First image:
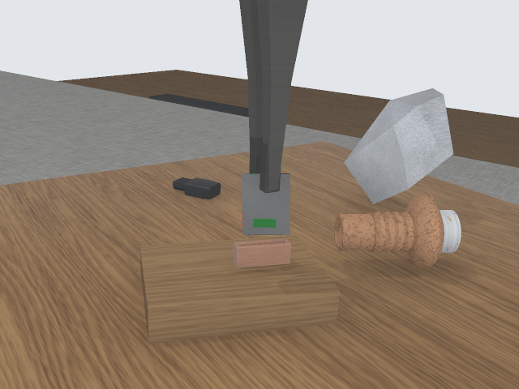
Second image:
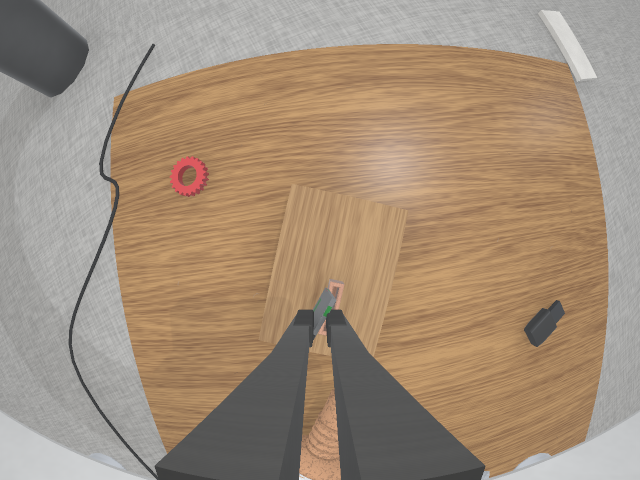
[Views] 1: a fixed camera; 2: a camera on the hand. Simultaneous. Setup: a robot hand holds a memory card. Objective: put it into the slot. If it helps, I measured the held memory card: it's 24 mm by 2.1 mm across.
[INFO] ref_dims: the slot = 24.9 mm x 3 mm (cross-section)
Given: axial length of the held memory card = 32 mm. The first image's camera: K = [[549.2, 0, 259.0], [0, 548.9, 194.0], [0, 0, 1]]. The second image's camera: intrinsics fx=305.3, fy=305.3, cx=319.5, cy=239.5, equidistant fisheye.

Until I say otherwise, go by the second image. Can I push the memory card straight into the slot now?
No. Tilt the memory card's tail end 4° left, pivoting on its leading end. Twist it 17° counterclockwise, as seen from its tail end. Shift the memory card 8.3 mm right and 2.5 mm down in the image. Then push it straight in.
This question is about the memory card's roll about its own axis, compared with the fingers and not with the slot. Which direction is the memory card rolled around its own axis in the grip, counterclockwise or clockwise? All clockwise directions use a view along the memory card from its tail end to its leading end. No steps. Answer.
Clockwise
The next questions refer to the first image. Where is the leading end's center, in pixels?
(266, 234)
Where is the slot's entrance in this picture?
(262, 242)
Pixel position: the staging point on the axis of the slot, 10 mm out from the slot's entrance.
(263, 225)
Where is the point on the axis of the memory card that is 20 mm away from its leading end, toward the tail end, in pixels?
(266, 196)
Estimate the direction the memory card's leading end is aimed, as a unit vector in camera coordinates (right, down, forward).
[0.01, 0.96, 0.28]
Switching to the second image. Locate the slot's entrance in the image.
(331, 309)
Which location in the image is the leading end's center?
(315, 308)
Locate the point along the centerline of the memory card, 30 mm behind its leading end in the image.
(319, 323)
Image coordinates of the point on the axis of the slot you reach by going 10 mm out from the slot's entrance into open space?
(332, 314)
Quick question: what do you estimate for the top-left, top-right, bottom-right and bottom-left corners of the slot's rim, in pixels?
(333, 286), (339, 287), (328, 332), (323, 331)
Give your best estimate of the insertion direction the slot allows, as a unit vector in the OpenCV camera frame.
[0.00, 0.00, 1.00]
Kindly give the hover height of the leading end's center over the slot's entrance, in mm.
8.7 mm
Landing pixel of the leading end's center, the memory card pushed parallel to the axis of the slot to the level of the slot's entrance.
(315, 305)
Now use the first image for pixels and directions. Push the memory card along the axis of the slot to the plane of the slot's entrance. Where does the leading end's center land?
(265, 249)
